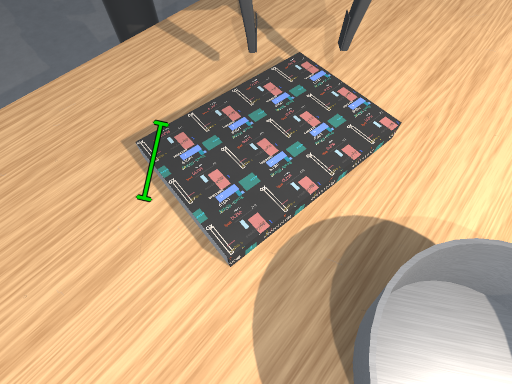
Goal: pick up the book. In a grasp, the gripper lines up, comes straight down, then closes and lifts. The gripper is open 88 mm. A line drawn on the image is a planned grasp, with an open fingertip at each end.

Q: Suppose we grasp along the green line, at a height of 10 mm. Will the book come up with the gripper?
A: No.

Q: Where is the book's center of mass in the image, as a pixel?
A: (271, 140)
